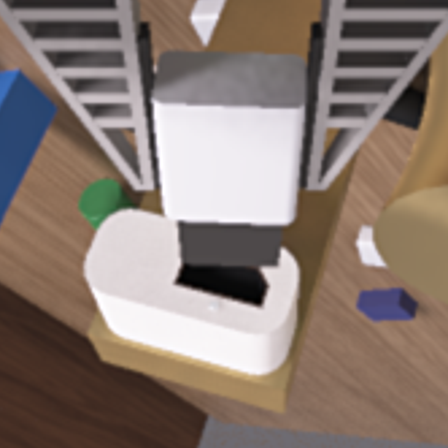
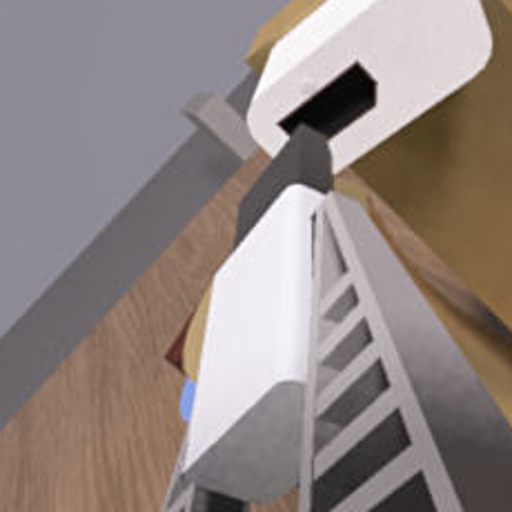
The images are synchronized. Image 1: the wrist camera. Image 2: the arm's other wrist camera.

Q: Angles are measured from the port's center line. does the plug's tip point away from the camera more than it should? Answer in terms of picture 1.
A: no
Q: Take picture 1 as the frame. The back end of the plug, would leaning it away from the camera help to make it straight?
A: No
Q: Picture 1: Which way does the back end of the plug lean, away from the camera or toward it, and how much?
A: Away from the camera, 8 degrees.
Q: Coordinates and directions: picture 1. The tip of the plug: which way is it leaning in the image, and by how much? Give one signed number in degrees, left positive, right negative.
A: 4°
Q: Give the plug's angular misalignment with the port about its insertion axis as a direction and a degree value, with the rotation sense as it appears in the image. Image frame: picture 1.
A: anticlockwise 15 deg
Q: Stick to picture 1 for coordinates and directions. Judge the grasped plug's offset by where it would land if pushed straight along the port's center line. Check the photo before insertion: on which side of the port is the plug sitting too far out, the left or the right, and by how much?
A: The right, 2.2 mm
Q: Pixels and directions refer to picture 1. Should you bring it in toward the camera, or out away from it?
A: Out away from it
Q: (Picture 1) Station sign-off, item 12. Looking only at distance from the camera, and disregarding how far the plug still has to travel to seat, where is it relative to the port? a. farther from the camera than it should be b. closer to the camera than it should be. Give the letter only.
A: b
